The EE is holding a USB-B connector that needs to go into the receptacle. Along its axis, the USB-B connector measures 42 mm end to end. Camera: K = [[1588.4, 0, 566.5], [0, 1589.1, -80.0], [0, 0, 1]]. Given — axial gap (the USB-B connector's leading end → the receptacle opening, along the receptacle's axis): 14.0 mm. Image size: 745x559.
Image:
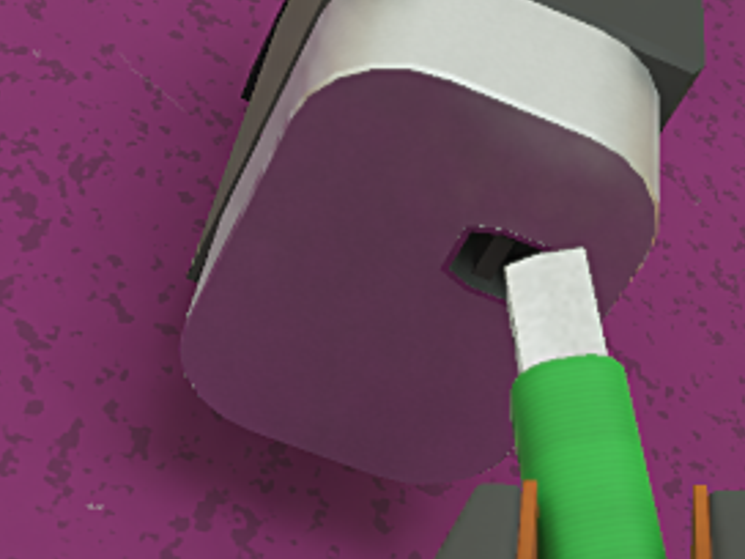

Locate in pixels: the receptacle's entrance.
(492,262)
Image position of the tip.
(544,276)
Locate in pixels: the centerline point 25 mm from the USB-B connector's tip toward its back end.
(594,533)
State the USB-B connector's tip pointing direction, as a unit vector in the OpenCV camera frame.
[-0.17, -0.69, 0.70]
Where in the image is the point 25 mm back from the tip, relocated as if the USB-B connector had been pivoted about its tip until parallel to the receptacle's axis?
(524,497)
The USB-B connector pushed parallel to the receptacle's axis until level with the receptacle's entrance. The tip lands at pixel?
(553,178)
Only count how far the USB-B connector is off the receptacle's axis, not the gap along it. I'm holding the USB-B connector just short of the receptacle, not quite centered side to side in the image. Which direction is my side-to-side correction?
Leftward.
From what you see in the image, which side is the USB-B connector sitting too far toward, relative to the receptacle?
The right
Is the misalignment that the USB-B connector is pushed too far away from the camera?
No
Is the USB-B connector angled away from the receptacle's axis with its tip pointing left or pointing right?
left
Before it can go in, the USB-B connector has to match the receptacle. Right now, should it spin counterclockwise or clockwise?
clockwise
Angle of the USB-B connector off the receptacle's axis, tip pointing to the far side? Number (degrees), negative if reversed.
-12
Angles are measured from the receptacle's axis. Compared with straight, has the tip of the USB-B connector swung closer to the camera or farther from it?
closer
